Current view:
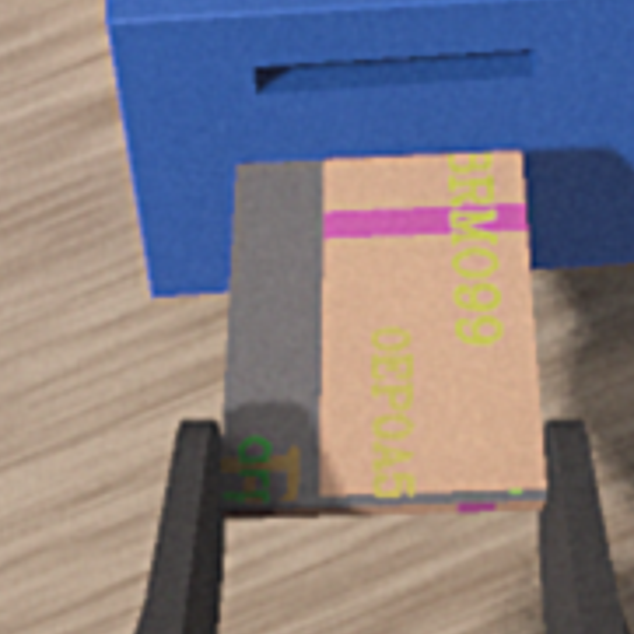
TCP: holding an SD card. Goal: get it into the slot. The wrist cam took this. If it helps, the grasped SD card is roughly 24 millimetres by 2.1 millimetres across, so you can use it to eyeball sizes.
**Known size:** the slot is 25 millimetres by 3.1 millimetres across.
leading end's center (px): (378, 164)
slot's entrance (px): (396, 71)
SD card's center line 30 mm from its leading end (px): (381, 485)
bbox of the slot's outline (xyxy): [253, 48, 538, 94]
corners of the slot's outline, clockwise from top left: (253, 66), (538, 48), (535, 76), (255, 94)
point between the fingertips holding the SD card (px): (381, 449)
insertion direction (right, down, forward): [-0.11, -0.73, 0.67]
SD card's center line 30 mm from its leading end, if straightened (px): (423, 442)
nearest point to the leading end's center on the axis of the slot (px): (408, 137)
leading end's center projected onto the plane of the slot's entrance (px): (368, 98)
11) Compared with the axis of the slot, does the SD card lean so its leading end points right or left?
right
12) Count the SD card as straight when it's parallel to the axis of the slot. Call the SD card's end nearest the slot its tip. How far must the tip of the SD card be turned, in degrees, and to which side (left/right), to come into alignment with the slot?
7 degrees, left
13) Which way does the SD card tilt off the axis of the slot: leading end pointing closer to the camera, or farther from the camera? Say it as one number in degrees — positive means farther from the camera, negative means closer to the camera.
-10
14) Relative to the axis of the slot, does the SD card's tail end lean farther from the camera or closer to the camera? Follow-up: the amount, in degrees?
farther, 10 deg
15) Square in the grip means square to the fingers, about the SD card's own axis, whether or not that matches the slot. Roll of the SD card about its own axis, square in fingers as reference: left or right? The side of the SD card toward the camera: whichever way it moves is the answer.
left
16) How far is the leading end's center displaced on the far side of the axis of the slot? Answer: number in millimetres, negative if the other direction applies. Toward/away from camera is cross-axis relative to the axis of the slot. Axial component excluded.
2.4
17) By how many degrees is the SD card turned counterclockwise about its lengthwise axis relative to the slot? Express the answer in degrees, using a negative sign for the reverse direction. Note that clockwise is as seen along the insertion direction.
4
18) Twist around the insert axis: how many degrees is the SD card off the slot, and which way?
4°, counterclockwise
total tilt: 12 deg
